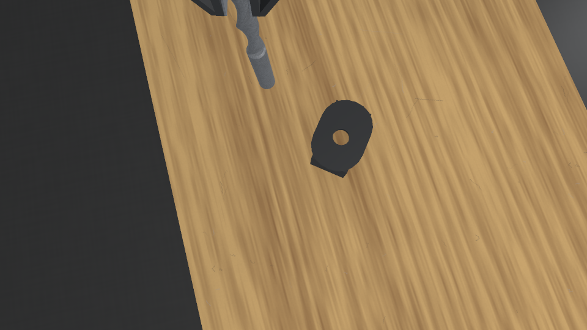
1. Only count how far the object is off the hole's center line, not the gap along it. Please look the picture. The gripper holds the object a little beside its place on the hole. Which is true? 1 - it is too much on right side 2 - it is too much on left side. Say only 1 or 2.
2
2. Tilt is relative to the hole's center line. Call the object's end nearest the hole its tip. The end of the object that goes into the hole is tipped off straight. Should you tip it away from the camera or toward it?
toward
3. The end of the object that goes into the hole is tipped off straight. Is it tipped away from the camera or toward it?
away
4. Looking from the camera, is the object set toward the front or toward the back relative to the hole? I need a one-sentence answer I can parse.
It is set toward the back.
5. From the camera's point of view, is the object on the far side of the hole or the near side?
The far side
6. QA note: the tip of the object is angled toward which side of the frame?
Right
